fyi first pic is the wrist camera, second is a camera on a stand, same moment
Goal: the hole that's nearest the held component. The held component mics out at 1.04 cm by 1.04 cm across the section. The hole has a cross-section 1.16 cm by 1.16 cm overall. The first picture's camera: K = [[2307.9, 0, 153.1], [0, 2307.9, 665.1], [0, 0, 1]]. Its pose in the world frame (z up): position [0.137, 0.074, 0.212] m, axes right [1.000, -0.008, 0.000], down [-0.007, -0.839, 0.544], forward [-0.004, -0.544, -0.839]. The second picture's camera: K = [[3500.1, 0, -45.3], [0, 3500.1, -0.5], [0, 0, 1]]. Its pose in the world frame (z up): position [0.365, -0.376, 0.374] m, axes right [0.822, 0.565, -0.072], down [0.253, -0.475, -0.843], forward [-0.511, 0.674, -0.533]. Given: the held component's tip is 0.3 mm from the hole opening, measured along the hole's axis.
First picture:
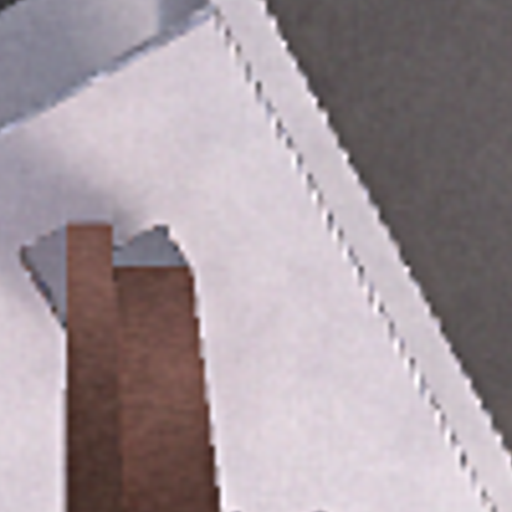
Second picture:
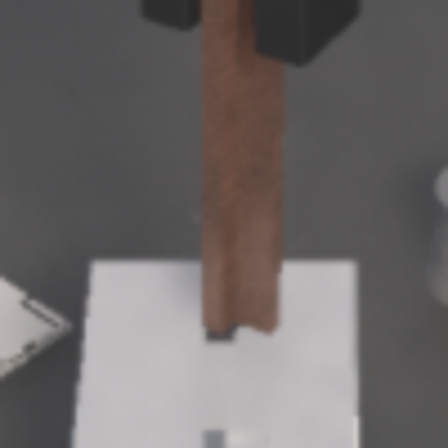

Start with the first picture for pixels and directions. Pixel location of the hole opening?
(113, 278)
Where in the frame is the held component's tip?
(129, 282)
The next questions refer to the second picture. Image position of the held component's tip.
(247, 320)
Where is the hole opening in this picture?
(240, 318)
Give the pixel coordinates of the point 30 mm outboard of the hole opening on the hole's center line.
(235, 162)
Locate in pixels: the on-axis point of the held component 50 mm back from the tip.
(249, 54)
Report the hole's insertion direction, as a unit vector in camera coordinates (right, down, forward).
[0.07, 0.84, 0.53]
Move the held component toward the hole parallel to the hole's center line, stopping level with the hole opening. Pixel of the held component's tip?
(247, 321)
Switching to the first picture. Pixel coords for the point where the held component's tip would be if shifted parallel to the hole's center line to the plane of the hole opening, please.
(129, 280)
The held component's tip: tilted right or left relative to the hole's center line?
Left
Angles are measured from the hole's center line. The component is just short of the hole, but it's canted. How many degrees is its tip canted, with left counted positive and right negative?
+2°
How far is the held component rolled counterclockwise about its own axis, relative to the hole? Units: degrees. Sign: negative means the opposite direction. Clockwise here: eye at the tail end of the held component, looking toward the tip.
-30
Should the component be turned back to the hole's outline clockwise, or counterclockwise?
counterclockwise
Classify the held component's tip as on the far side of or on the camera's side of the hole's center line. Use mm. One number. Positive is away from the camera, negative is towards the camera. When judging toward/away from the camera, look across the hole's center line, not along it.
0.2
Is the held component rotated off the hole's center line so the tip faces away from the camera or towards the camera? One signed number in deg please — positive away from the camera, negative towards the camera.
1
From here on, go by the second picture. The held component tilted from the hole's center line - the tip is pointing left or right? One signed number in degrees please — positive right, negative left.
-2
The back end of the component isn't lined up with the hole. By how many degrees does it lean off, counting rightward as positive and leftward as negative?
+2°
